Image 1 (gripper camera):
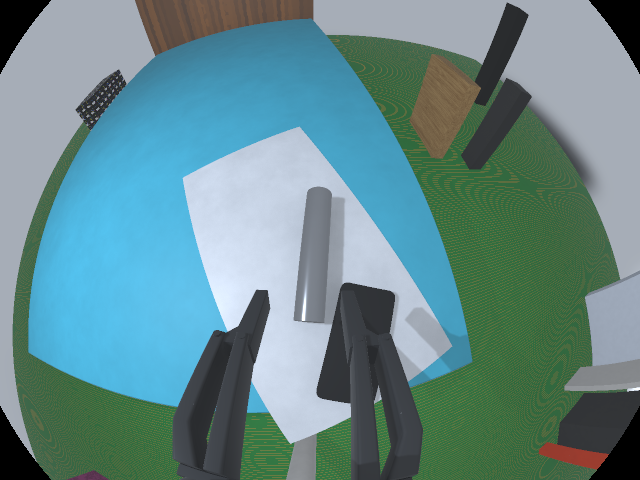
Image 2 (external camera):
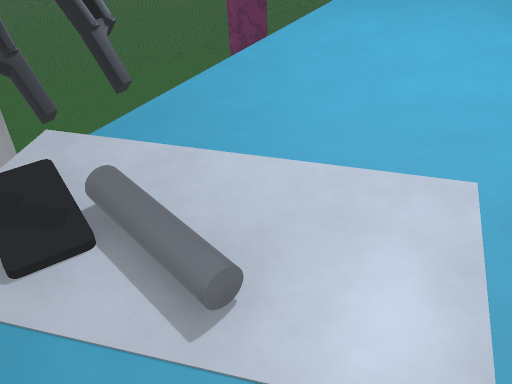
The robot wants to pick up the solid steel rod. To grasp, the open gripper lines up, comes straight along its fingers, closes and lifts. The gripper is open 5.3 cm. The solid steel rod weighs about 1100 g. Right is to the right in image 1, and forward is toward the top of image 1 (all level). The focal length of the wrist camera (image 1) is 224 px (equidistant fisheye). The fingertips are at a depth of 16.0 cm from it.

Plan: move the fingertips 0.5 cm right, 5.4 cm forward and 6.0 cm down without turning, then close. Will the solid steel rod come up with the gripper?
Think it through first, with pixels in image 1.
Open fingertips: (289, 257) and (339, 257)
Their height above the table: 3.6 cm
Way in: clear.
The fingers overlap it by 0.4 cm from their tips.
They meet a corner or a slope.
That's too steep for friction to hold.
Answer: No.

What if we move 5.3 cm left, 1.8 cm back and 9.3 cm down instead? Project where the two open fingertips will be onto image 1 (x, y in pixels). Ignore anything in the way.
(241, 324) and (285, 327)

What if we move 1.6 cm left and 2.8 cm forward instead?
(252, 263) and (319, 264)
